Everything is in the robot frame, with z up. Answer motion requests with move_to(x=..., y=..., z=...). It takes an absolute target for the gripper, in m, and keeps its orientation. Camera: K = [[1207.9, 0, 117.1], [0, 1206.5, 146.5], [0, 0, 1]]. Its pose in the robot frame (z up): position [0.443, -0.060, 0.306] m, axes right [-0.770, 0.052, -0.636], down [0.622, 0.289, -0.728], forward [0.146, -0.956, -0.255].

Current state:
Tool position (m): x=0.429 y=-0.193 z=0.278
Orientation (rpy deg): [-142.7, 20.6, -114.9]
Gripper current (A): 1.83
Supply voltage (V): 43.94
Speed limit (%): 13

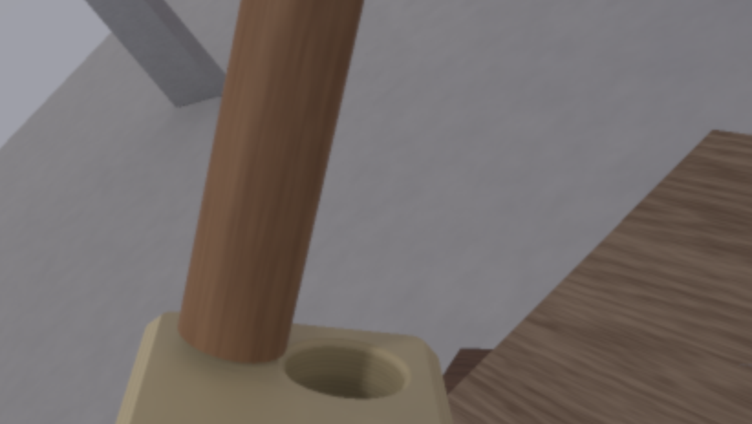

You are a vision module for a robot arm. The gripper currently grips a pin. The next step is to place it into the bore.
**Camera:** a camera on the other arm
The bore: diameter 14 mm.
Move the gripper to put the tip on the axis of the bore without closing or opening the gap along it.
move_to(x=0.420, y=-0.187, z=0.270)
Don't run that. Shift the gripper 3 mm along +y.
move_to(x=0.429, y=-0.190, z=0.278)
